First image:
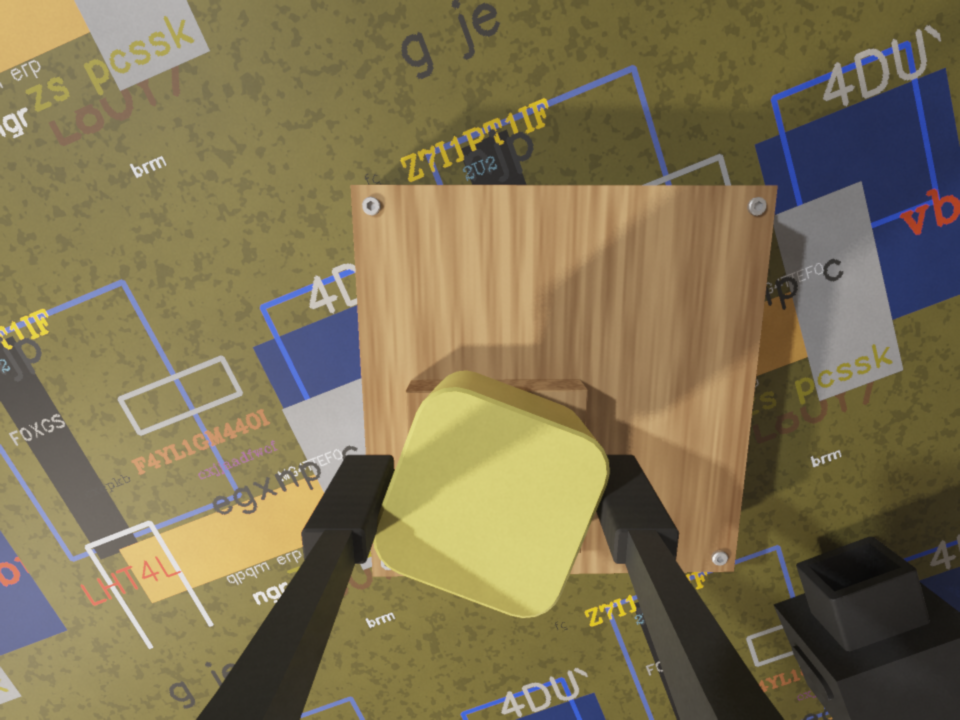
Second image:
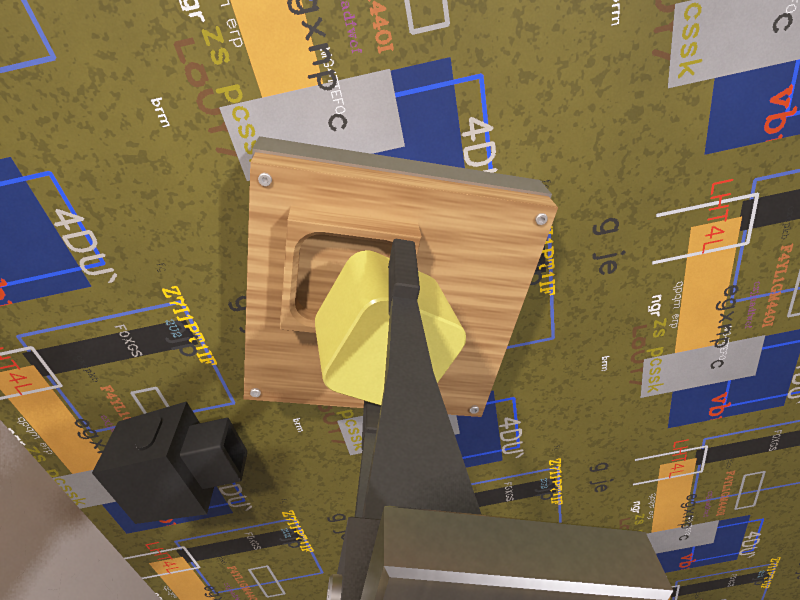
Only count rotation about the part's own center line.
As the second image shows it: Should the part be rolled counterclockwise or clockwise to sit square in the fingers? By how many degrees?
20.8° counterclockwise

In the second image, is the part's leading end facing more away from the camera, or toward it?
Away
